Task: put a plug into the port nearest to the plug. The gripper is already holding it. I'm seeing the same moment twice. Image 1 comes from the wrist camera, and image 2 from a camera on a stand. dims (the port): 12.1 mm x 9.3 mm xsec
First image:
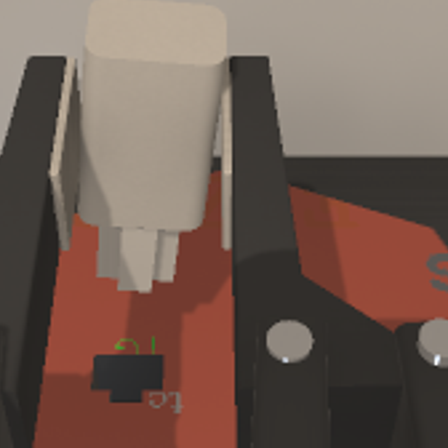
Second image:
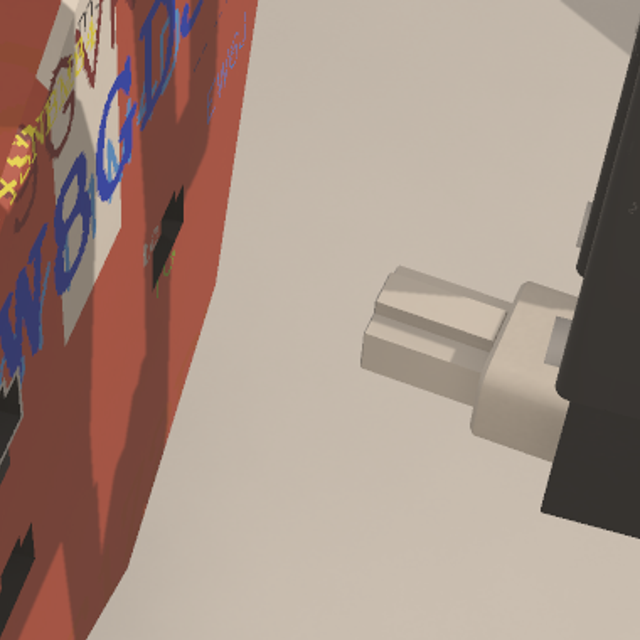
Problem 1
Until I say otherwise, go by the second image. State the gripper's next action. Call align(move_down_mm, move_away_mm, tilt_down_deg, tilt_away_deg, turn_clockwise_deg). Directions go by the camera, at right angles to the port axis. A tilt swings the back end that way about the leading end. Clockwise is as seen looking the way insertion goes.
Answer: align(-3.0, 0.5, -5, 4, 1)
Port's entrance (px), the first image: [128, 372]
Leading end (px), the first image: [135, 263]
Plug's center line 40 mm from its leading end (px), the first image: [153, 68]
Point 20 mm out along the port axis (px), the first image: [121, 300]
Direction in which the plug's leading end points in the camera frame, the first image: [-0.13, 0.74, 0.66]
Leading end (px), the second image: [378, 315]
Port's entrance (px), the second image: [168, 237]
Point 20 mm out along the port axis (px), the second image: [325, 276]
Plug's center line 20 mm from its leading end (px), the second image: [536, 369]
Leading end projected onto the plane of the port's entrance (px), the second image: [161, 261]
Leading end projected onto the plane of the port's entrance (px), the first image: [143, 364]

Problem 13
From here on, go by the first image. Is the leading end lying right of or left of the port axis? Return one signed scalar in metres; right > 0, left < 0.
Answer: 0.0028

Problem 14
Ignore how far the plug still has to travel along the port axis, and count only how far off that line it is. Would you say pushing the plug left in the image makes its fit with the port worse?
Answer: No
